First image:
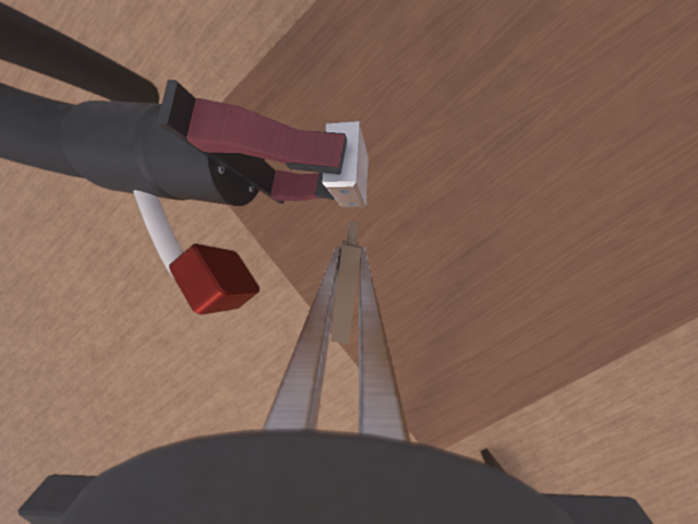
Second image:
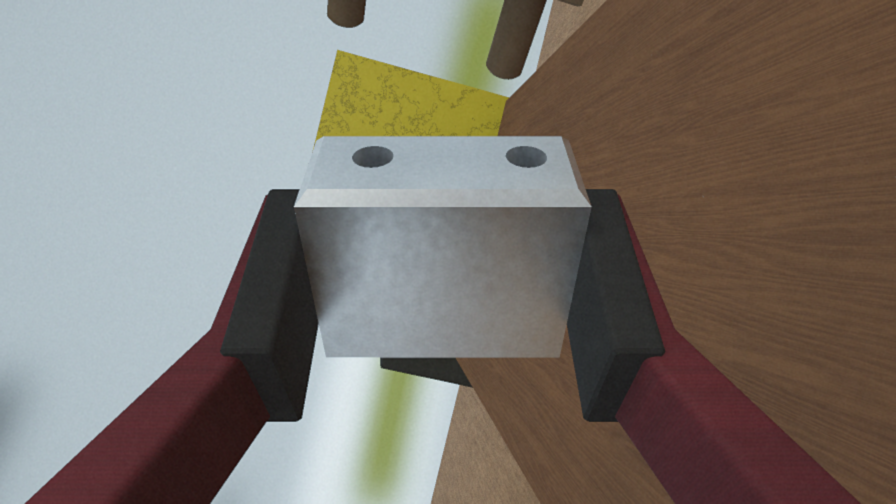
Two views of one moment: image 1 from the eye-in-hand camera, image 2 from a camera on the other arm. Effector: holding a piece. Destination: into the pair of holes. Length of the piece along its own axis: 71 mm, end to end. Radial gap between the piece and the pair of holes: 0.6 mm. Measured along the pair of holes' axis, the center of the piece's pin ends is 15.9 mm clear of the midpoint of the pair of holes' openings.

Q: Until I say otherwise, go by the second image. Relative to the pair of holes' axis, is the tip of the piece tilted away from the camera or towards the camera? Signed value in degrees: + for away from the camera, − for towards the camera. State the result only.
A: 7

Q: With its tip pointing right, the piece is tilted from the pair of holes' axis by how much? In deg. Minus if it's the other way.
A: -12

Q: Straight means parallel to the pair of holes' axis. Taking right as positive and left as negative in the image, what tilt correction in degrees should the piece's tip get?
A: 12°

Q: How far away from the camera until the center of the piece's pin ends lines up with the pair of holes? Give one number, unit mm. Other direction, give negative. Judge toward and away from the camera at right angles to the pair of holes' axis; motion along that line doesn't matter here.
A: -4.8

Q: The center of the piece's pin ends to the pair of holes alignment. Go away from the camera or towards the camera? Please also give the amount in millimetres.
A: Towards, 4.8 mm

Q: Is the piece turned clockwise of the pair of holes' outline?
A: Yes.

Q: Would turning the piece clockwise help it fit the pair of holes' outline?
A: No.

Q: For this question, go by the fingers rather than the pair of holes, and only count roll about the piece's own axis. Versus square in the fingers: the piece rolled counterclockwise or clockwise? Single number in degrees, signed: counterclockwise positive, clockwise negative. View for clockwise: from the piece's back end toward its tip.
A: -3

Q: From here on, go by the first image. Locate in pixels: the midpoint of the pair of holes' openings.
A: (348, 198)

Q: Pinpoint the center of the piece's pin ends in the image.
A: (353, 221)

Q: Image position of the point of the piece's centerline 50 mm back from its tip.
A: (343, 298)

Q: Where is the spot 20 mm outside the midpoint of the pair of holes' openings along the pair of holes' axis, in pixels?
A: (347, 229)

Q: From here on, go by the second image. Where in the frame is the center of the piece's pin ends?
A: (423, 46)

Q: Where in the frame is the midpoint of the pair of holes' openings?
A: (449, 156)

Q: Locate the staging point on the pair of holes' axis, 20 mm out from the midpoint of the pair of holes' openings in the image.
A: (450, 29)

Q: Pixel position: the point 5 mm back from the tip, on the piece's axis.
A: (430, 13)

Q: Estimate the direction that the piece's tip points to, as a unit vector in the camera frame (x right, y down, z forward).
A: [-0.21, 0.67, 0.71]

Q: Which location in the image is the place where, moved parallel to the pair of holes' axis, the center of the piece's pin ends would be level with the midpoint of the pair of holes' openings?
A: (425, 141)

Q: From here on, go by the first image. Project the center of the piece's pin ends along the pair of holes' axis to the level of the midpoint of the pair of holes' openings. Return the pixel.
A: (355, 196)
